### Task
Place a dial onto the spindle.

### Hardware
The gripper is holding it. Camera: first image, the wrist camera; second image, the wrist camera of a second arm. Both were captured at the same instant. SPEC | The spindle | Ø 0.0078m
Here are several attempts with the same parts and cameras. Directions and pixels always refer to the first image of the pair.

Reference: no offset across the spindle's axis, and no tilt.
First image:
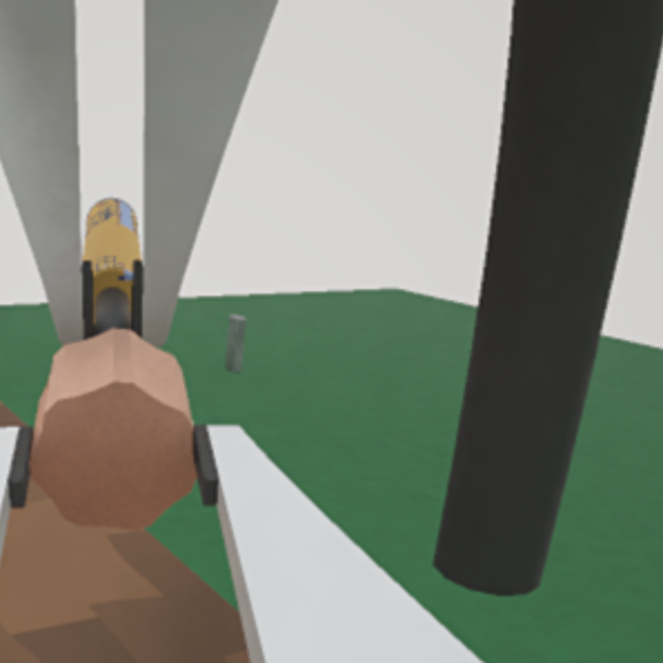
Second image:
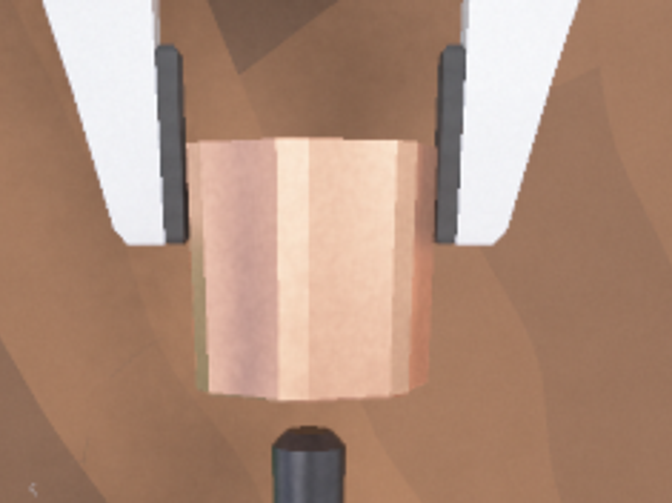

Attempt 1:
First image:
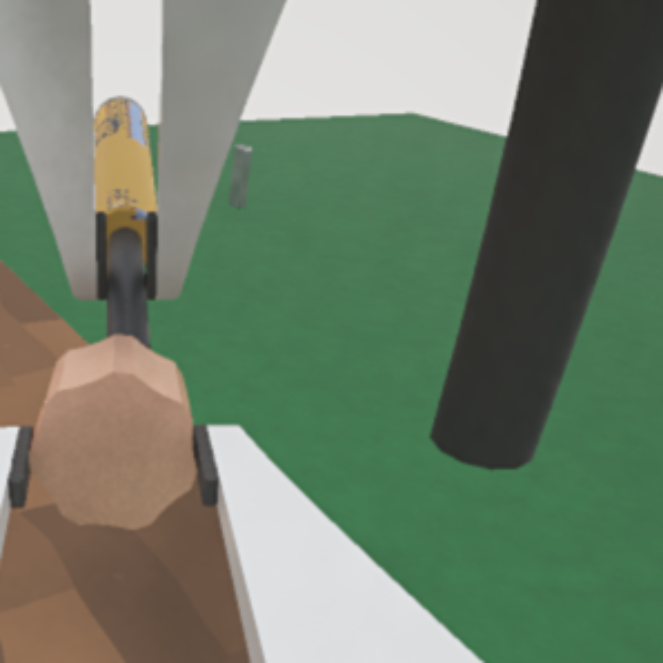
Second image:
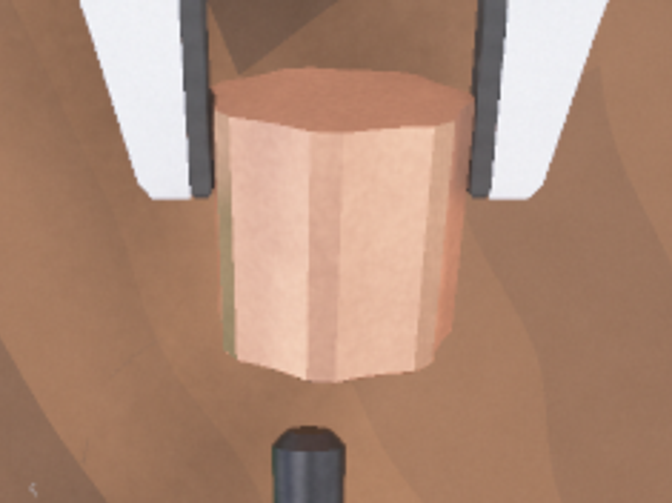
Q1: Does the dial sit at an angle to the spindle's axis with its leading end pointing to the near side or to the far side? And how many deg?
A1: 17 degrees to the far side
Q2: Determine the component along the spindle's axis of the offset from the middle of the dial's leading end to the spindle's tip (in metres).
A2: 0.0095

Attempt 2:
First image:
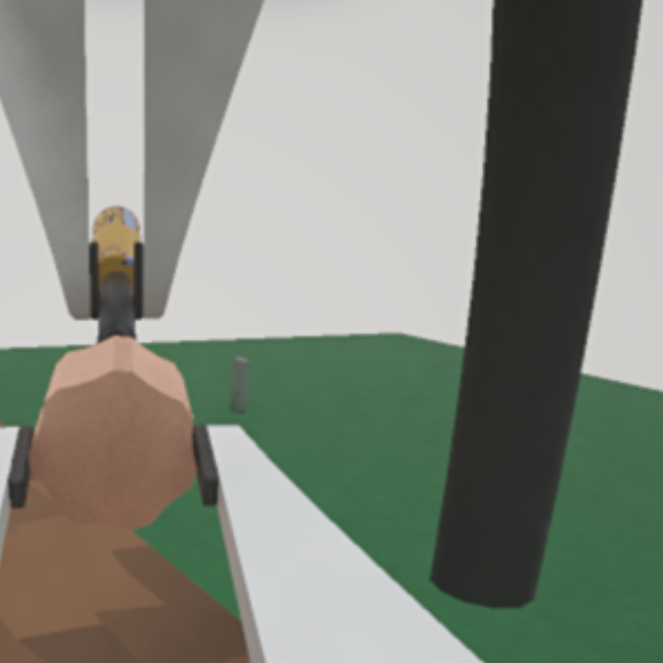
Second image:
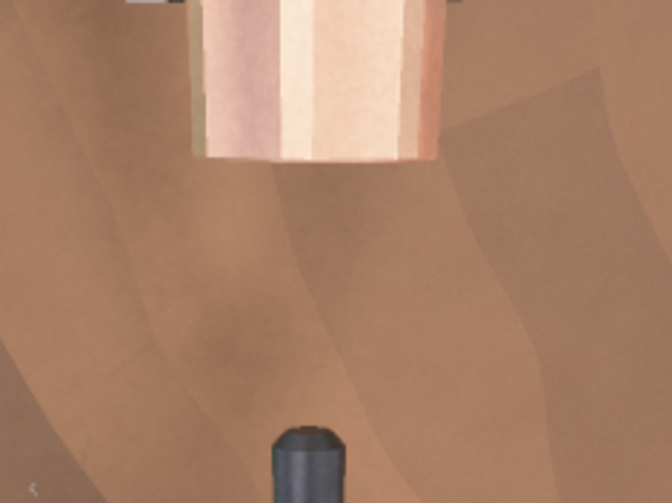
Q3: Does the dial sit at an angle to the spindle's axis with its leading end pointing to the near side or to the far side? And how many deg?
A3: 4 degrees to the far side
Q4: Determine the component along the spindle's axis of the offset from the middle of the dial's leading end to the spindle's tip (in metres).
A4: 0.0257
